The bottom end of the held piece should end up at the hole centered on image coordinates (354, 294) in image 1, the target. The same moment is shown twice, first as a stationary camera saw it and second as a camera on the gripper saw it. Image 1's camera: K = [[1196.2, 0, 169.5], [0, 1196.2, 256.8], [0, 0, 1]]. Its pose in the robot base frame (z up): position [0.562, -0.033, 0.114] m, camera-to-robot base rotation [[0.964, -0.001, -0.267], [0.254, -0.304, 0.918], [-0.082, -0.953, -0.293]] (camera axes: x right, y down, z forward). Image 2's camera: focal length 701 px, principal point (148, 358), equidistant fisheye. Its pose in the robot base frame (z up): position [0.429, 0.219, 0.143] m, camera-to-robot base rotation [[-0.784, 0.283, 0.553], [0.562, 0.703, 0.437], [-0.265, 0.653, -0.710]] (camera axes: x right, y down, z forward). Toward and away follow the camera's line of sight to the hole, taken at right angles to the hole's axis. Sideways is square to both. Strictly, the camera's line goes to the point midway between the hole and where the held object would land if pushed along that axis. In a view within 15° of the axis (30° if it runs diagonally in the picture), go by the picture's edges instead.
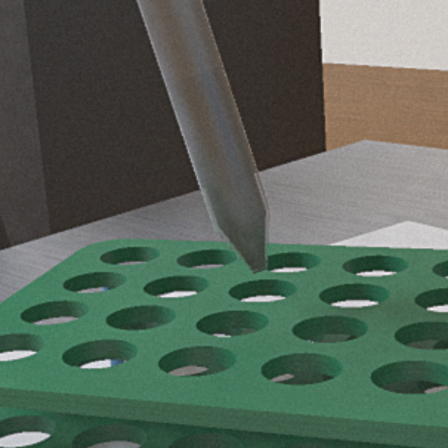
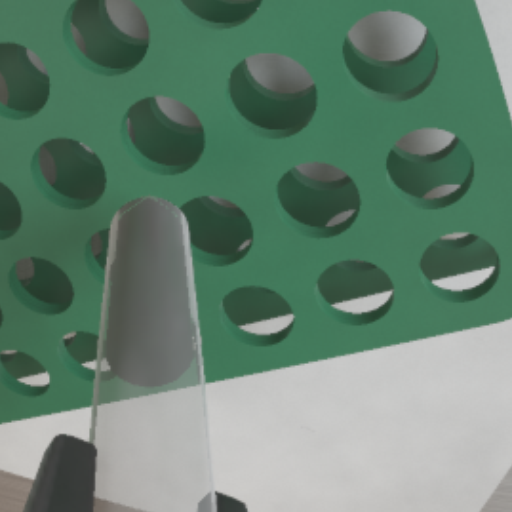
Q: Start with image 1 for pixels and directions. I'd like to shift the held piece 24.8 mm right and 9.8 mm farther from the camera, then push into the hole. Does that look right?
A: No. Tilt the held piece's rear end 15 degrees right and 7 degrees closer to the camera, pivoting on its tip. Then make that move, and slide it straight in.
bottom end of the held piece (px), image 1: (259, 270)
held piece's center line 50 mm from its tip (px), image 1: (198, 89)
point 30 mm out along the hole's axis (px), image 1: (350, 187)
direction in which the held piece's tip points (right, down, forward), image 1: [0.32, 0.94, 0.14]
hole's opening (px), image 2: (120, 260)
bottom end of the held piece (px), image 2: (149, 203)
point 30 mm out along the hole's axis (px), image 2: (79, 336)
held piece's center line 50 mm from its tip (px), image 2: (149, 338)
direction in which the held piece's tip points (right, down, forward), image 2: [0.00, -0.60, 0.80]
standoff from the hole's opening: 11.3 mm
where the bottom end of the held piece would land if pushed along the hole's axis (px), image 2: (162, 179)
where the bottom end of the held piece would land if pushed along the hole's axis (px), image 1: (262, 311)
